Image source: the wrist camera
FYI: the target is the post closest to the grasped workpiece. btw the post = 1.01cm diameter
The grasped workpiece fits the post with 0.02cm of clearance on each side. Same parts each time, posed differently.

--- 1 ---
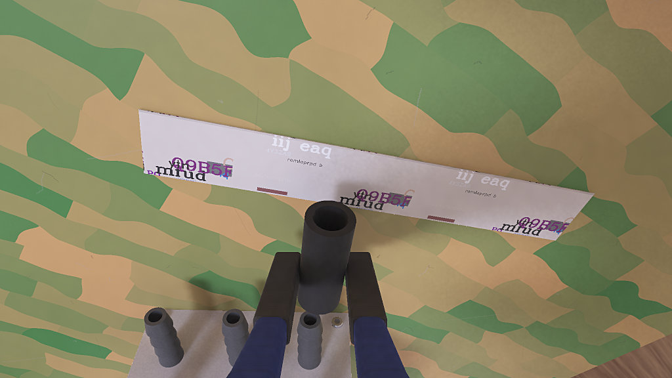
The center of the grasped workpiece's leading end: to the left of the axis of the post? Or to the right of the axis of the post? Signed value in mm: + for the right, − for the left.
2.8

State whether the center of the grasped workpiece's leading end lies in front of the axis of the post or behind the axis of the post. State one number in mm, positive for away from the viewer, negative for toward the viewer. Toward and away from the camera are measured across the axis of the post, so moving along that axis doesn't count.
-0.6

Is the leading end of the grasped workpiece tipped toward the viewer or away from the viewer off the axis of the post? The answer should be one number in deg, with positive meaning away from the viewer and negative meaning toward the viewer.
0

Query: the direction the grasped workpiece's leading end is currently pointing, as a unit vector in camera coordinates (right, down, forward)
[-0.11, 0.76, 0.64]

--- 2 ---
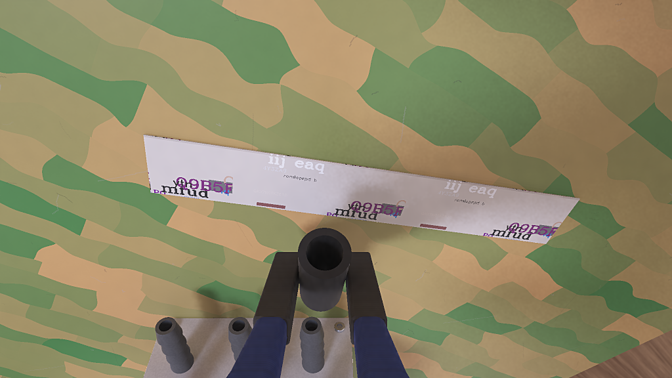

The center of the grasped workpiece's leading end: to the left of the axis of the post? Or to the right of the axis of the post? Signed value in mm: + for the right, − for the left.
4.0

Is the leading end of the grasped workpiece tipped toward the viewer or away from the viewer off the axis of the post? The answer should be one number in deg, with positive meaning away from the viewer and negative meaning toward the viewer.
21

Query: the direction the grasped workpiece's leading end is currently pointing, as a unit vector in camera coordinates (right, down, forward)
[-0.05, 0.49, 0.87]

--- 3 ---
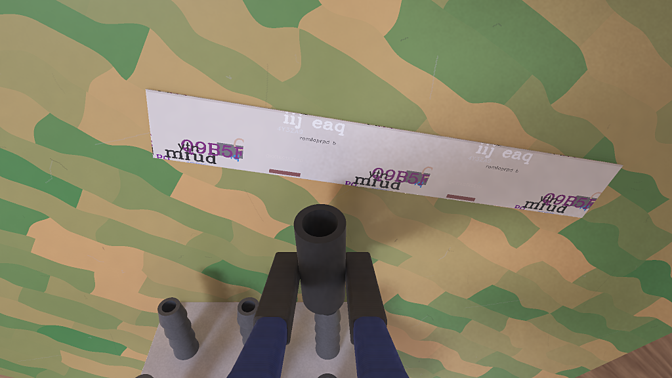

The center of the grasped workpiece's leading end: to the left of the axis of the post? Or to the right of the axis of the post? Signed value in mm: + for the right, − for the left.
-1.4

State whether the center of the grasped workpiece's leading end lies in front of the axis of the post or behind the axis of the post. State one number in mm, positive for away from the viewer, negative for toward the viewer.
-0.2

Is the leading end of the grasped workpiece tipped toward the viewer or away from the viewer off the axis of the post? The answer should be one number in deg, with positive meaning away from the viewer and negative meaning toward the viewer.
4

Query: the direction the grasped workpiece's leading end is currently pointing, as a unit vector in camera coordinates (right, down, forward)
[0.01, 0.72, 0.69]

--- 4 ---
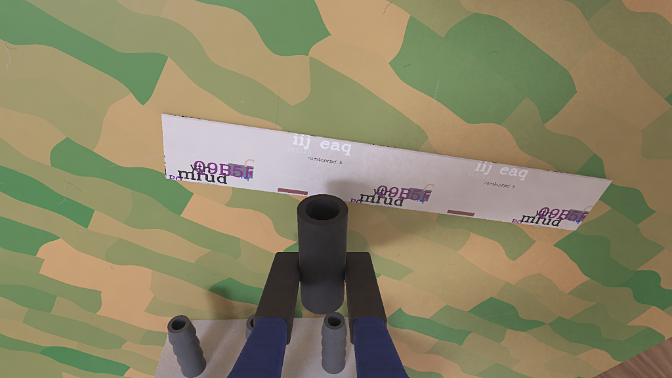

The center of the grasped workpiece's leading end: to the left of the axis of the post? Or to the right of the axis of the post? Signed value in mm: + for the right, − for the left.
-4.4

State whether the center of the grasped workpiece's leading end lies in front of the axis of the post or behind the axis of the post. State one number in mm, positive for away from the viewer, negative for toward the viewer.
-1.3

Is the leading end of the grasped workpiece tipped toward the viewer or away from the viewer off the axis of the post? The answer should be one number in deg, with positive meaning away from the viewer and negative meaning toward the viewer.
-3

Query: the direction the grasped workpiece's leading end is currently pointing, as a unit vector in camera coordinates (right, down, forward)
[-0.01, 0.82, 0.57]

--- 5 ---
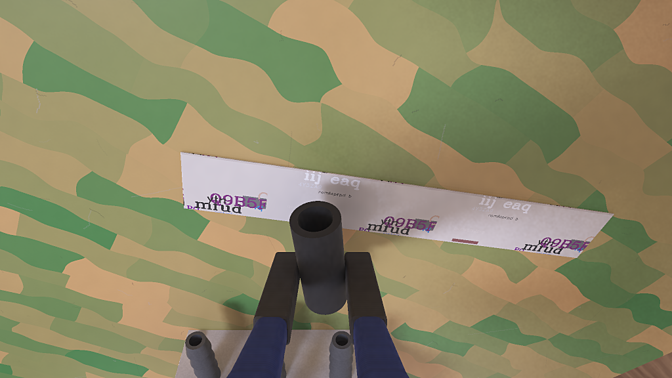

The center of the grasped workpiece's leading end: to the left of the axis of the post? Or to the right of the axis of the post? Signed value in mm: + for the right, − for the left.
-6.2

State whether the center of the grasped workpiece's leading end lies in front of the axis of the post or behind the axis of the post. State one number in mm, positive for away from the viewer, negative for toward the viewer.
0.4

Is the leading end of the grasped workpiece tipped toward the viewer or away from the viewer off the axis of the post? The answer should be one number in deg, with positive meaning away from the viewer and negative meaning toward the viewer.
1

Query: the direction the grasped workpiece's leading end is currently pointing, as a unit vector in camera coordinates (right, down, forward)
[0.07, 0.75, 0.66]

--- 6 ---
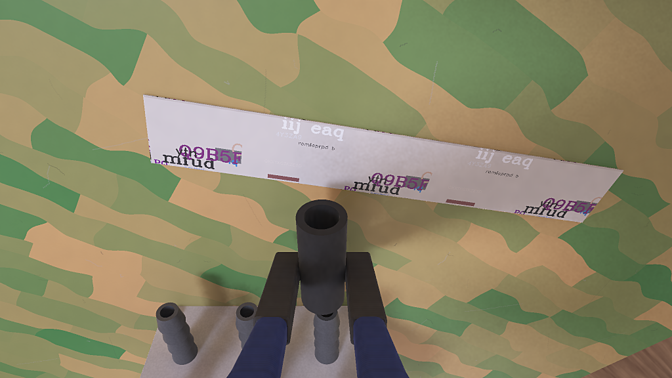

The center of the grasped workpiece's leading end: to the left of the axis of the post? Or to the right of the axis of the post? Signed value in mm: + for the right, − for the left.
-1.3

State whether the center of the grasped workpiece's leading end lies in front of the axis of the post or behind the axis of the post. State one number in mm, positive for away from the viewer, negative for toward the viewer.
0.7

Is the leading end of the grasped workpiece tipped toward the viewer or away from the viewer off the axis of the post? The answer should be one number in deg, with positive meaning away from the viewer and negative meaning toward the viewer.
0

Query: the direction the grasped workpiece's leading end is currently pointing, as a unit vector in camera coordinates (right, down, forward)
[-0.01, 0.77, 0.64]

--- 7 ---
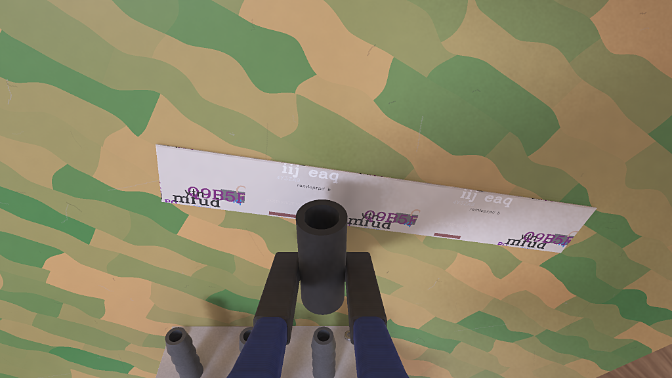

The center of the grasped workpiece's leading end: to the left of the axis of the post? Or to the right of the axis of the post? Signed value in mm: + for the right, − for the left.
0.0

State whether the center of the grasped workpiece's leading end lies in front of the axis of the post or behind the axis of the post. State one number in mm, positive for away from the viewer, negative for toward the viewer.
0.0

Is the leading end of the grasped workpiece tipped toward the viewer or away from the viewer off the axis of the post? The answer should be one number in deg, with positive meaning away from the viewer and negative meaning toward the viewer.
0

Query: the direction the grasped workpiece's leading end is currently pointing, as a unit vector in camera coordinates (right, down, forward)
[-0.01, 0.77, 0.64]
